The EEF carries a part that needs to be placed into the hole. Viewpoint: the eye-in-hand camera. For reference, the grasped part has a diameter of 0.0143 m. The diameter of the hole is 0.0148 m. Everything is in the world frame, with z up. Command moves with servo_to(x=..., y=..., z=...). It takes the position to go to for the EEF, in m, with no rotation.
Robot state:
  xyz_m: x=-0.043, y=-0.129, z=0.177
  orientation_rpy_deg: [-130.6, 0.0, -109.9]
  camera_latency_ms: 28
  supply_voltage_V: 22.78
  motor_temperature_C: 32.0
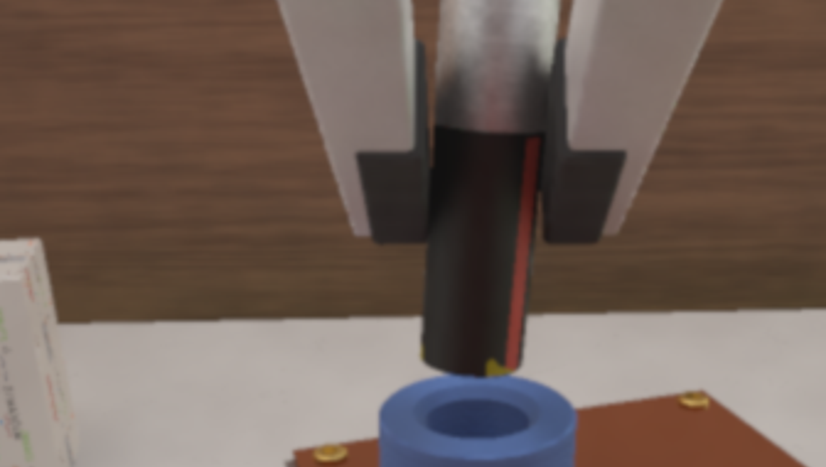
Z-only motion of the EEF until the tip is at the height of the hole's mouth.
servo_to(x=-0.043, y=-0.129, z=0.170)
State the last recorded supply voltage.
22.78 V
